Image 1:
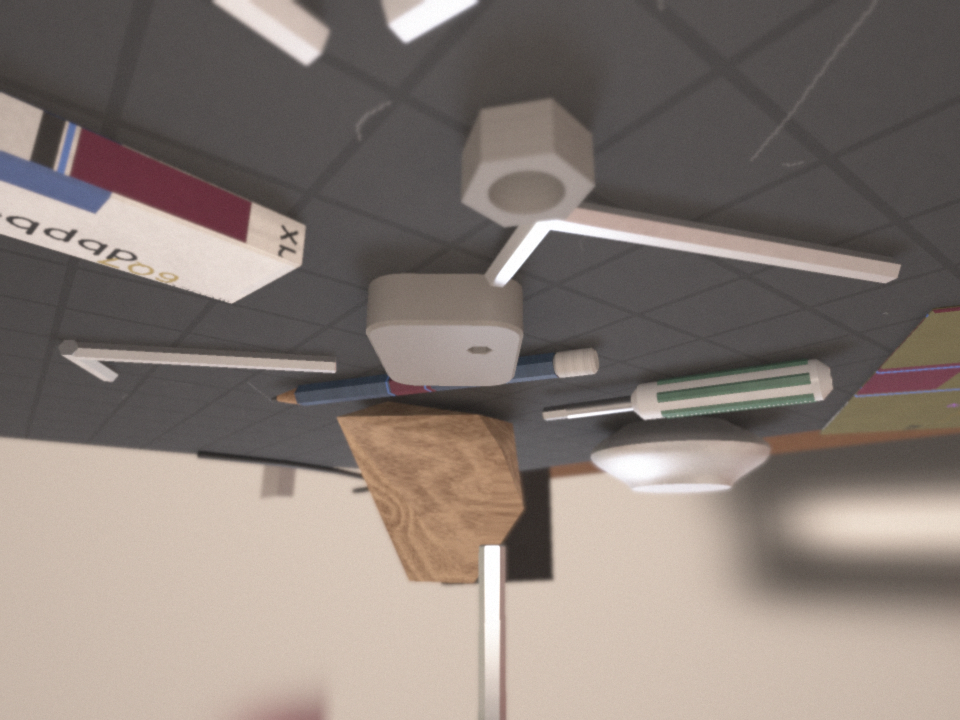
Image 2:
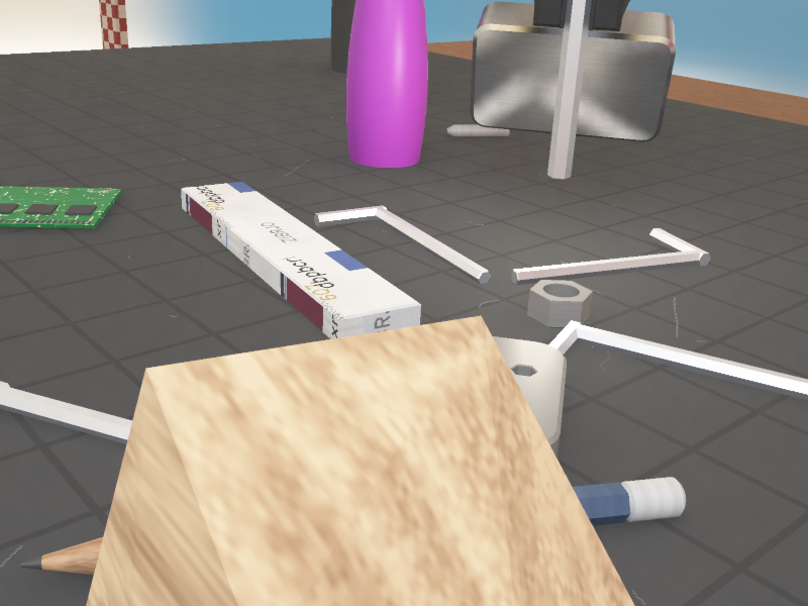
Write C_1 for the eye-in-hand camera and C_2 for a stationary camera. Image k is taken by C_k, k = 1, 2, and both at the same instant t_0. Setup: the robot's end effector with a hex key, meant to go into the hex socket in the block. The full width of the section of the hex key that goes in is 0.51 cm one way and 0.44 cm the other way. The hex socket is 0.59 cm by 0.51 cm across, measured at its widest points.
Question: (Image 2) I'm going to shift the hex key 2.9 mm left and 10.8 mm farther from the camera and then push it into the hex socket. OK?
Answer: Not yet. That move goes the wrong way. Move the hex key 2.9 mm left and 10.8 mm closer to the camera. Then guide it straight in.
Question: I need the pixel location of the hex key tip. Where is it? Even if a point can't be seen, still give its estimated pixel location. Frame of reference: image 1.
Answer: x=492, y=544
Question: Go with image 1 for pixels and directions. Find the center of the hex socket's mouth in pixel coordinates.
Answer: x=479, y=350
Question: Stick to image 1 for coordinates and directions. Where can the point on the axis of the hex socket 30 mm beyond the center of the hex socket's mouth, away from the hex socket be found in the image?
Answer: x=478, y=481
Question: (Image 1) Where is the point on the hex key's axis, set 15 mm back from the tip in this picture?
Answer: x=492, y=629
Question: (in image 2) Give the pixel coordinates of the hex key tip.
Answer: x=558, y=177
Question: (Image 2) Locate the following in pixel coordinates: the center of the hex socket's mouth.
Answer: x=523, y=370
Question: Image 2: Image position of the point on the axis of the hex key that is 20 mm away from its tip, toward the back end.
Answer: x=569, y=85
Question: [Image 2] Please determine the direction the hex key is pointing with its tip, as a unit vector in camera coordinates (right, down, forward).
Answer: [-0.05, 0.92, 0.39]
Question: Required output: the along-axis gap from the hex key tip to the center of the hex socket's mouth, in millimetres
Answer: 43.2
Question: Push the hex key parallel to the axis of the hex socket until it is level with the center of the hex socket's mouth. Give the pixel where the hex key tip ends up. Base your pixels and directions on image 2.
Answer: x=538, y=351
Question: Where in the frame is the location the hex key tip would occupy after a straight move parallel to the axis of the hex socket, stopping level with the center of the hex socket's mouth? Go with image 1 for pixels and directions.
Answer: x=492, y=334
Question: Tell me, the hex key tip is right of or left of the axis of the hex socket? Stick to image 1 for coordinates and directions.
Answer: right
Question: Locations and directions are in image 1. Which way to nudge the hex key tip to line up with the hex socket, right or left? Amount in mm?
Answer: 2.7 mm left
